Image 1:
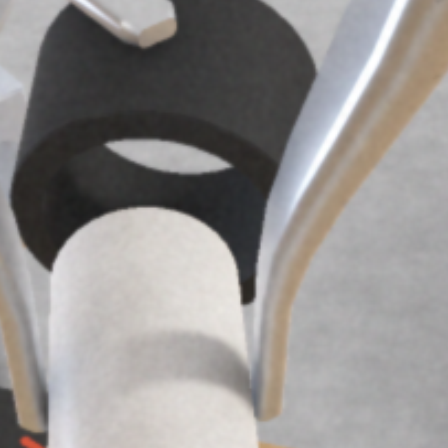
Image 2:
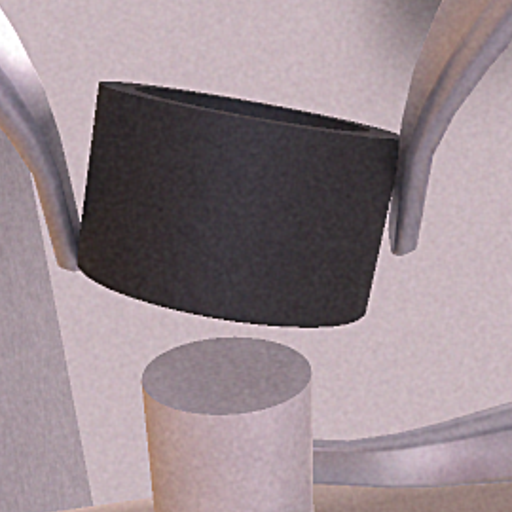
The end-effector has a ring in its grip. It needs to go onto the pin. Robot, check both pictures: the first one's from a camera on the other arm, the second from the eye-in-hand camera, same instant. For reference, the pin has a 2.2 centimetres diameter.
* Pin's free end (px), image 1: (144, 287)
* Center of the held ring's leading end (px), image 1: (157, 226)
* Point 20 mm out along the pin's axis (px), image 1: (139, 186)
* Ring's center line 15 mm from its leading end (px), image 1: (171, 132)
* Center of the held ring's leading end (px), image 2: (222, 285)
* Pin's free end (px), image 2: (226, 373)
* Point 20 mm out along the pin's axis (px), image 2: (218, 225)
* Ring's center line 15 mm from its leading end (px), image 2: (242, 165)
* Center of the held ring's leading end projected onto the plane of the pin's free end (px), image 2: (226, 366)
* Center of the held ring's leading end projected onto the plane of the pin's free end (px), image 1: (161, 285)

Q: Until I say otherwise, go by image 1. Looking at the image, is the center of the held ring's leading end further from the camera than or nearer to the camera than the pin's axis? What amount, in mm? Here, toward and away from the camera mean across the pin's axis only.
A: Nearer, 0.1 mm

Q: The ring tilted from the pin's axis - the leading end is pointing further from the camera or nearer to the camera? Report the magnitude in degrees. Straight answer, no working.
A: Further, 13°

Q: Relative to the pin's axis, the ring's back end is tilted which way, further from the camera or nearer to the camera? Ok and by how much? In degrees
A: Nearer, 13°

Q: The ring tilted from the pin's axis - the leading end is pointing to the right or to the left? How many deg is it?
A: Left, 10°

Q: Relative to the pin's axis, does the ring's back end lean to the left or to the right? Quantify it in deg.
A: Right, 10°
